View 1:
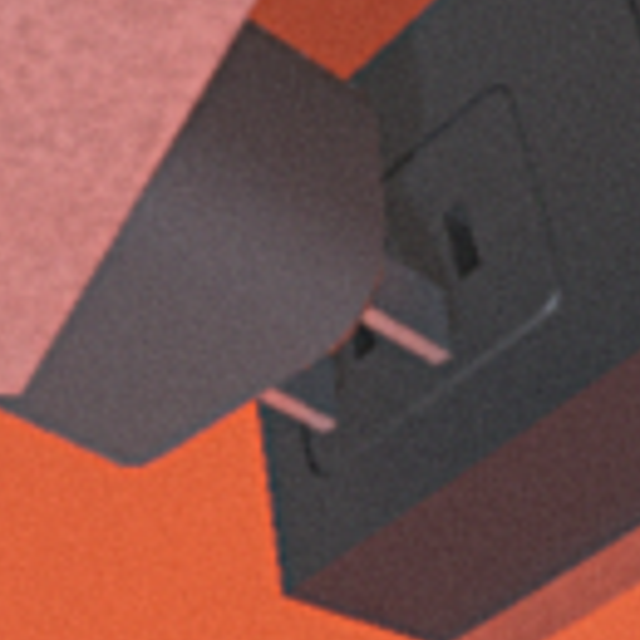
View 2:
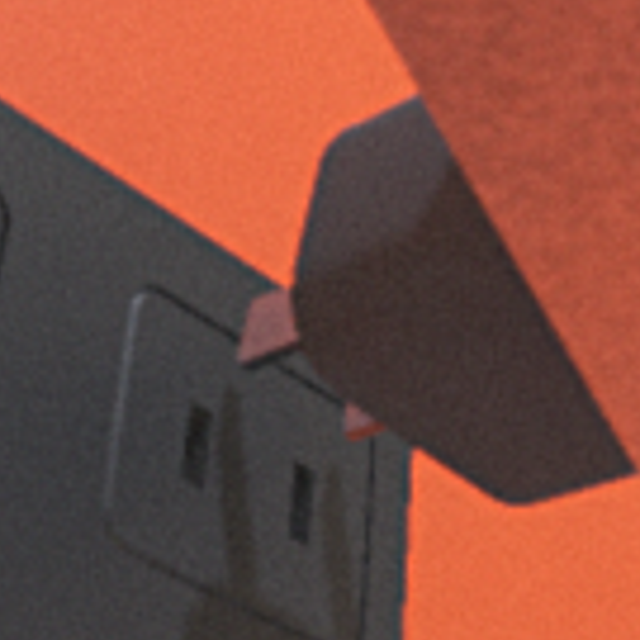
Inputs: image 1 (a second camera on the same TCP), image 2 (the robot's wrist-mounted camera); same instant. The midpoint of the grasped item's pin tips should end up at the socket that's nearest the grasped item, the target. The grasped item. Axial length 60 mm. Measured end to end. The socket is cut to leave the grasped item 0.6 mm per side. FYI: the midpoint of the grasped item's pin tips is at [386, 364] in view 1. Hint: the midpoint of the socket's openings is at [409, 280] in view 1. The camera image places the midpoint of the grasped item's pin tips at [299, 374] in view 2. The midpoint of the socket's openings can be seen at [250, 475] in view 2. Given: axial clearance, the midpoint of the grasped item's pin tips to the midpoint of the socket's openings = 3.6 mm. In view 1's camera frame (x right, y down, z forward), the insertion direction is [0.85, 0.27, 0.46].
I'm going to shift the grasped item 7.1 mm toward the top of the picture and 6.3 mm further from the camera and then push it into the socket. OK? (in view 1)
Not yet. Swing the grasped item's tail end 5 deg toward the bottom of the picture, pivoting on its tip. Roll it 4 deg anticlockwise, as seen from its tail end. Then make that move, and push it straight in.
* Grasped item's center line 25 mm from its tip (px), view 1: [149, 231]
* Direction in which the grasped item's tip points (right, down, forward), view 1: [0.82, 0.36, 0.45]
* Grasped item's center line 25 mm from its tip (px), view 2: [522, 288]
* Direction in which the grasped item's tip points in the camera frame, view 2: [-0.81, 0.20, 0.55]
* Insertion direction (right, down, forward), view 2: [-0.84, 0.25, 0.48]
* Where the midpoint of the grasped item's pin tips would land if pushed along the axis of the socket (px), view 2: [270, 386]
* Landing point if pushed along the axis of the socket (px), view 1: [418, 377]
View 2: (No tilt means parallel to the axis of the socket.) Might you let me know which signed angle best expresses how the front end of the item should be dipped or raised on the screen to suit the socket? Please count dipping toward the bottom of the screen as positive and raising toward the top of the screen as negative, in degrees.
+2°
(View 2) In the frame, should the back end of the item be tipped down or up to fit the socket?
up
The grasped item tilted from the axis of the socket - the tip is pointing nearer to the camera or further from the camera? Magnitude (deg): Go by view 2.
Further, 5 deg
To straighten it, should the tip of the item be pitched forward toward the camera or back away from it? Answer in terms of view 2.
The tip should be pitched forward toward the camera.
